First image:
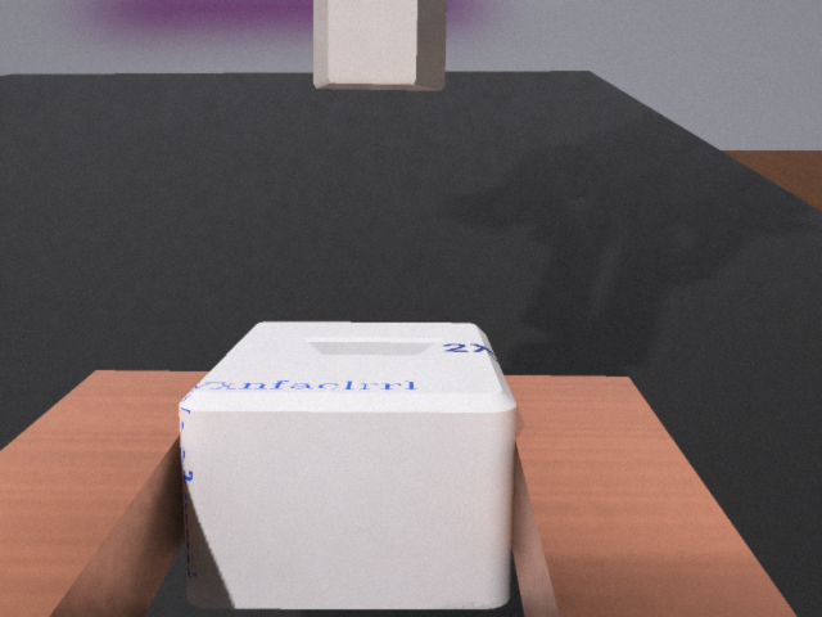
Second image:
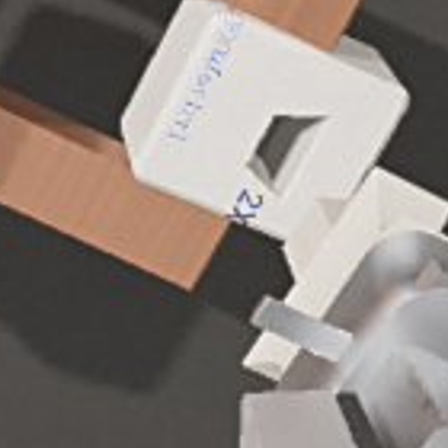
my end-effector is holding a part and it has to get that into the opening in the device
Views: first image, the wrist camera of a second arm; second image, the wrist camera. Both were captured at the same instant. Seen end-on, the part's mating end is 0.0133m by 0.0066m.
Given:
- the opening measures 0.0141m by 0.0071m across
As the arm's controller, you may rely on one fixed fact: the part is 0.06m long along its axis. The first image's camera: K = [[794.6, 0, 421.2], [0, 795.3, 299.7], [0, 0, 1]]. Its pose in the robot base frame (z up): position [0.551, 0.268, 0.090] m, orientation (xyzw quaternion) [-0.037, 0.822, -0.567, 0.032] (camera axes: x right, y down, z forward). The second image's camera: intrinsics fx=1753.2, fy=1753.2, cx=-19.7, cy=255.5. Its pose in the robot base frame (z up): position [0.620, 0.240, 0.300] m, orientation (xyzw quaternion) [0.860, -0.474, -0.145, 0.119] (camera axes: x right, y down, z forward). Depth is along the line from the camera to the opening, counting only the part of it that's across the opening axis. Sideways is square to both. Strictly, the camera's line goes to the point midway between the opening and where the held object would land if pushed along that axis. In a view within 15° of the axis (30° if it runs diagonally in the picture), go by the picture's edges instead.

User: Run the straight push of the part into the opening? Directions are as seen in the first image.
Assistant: No. Twist the part 3° counterclockwise, as seen from its back end. Then push it straight in.
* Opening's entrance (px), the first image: (371, 345)
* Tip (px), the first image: (375, 86)
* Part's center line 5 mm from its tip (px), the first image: (376, 32)
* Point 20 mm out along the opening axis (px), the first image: (371, 144)
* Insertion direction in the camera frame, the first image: [-0.01, 0.99, 0.17]
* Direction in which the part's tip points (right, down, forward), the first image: [-0.02, 0.98, 0.17]
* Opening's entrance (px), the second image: (282, 151)
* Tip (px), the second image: (320, 230)
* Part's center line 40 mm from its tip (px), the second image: (391, 389)
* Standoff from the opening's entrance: 26 mm
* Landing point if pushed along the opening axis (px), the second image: (283, 154)
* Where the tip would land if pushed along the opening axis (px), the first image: (375, 344)
